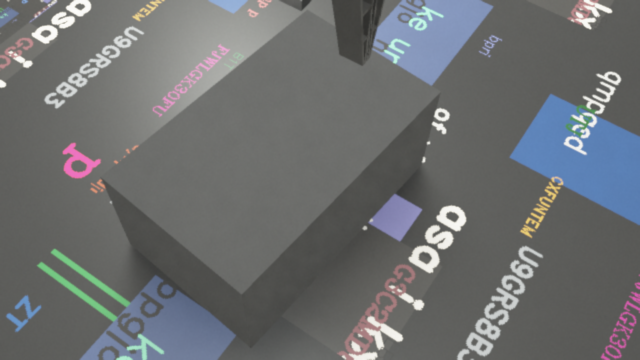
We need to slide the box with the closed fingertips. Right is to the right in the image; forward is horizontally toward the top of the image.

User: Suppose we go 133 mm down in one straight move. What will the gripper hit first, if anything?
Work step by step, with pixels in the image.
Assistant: Path of the gripper's tip: (354, 56) to (341, 196)
Height above the table: 204 mm to 71 mm
After 113 mm, a finger hits the box at (334, 174).
Answer: The box
